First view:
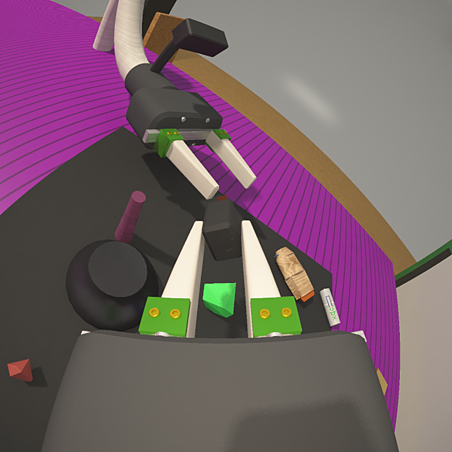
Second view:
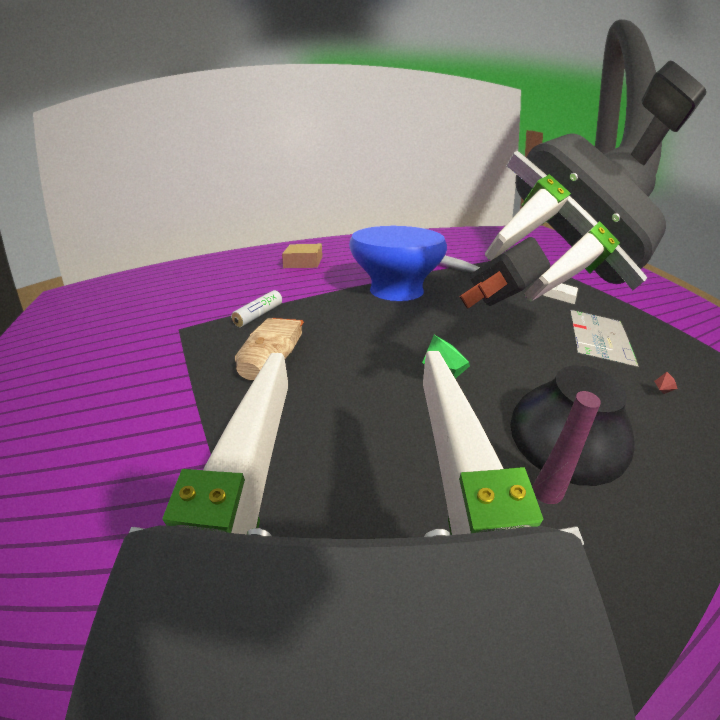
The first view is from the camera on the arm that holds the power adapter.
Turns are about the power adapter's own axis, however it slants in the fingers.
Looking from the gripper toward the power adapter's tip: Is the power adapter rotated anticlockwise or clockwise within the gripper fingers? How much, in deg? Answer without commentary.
anticlockwise, 15.6°

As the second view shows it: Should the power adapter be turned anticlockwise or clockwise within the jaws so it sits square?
anticlockwise

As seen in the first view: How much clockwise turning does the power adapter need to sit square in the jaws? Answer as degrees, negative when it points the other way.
15.6

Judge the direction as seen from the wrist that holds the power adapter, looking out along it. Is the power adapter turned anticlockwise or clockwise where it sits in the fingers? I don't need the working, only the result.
anticlockwise
